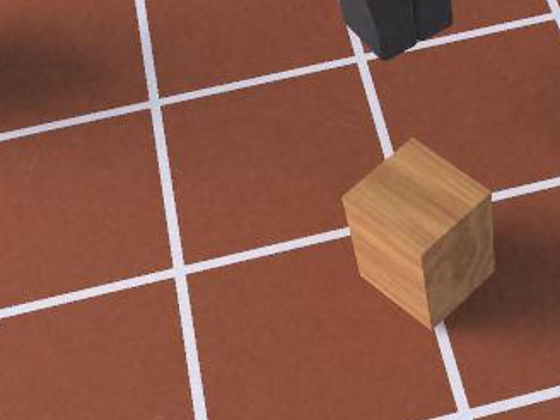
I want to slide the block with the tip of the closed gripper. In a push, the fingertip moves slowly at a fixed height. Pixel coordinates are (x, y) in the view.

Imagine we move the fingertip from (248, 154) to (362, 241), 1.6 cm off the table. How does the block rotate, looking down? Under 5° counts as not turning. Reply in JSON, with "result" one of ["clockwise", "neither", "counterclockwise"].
{"result": "counterclockwise"}

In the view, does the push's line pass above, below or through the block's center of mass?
Below it

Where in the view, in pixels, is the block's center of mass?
(422, 235)
